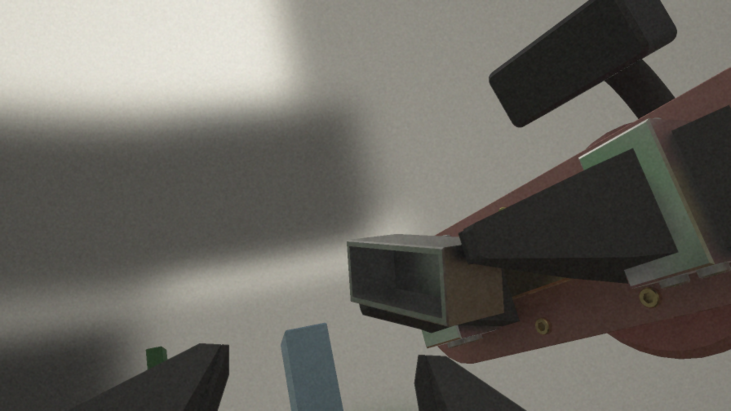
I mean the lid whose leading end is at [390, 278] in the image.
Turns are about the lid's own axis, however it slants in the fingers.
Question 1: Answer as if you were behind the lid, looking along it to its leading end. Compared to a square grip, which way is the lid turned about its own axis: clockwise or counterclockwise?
Counterclockwise
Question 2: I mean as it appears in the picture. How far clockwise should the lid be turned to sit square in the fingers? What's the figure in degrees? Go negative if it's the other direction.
-21.4
